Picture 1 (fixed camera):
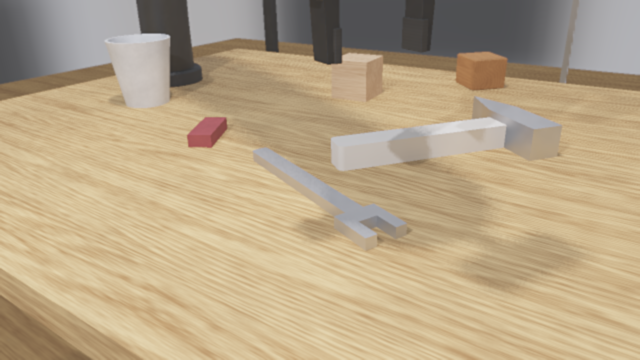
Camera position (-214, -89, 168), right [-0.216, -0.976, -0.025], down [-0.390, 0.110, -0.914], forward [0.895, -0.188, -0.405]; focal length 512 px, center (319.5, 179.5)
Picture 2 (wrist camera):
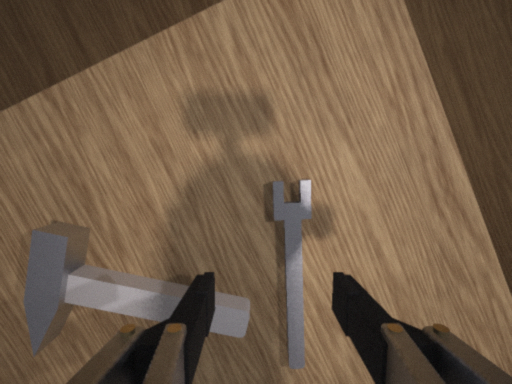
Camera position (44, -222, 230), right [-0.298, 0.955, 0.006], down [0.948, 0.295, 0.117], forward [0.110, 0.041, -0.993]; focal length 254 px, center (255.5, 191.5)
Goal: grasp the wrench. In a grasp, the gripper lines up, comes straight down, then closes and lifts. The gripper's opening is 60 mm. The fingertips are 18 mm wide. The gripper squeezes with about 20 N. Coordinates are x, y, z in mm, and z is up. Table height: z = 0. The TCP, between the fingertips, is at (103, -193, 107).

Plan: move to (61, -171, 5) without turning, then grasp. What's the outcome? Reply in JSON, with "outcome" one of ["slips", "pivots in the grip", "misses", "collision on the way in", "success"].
{"outcome": "success"}
